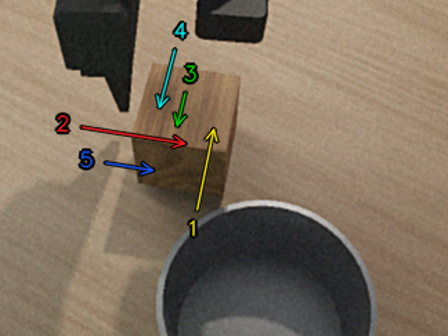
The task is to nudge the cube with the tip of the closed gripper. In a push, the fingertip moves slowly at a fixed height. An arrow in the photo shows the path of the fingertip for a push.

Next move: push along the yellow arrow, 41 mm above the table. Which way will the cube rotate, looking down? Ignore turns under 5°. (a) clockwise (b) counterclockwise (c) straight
b
